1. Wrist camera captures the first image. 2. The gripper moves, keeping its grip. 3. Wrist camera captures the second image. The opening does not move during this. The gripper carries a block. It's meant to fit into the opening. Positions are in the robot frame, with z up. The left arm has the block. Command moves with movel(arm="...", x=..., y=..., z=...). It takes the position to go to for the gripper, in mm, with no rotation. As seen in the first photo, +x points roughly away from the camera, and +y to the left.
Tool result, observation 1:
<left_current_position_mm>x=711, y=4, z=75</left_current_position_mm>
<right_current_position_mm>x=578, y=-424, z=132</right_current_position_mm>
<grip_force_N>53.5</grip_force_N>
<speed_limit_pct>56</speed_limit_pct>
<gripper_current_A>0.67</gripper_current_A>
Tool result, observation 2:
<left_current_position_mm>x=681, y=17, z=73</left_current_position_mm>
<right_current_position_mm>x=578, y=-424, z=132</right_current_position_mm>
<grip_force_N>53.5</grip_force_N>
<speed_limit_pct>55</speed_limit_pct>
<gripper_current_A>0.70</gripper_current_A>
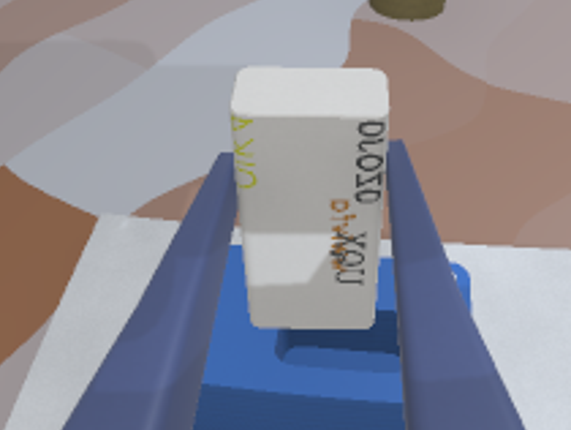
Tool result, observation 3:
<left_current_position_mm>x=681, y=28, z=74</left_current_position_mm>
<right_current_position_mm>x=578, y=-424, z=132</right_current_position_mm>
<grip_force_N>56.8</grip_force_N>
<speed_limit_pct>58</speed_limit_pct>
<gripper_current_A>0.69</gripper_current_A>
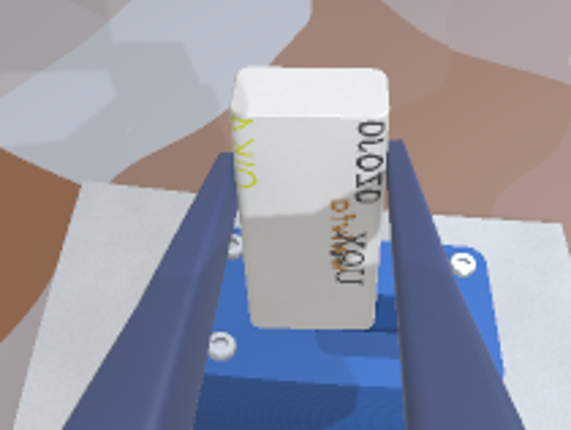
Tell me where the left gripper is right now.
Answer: x=681, y=28, z=74

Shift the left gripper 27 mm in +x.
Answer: movel(arm="left", x=708, y=28, z=74)
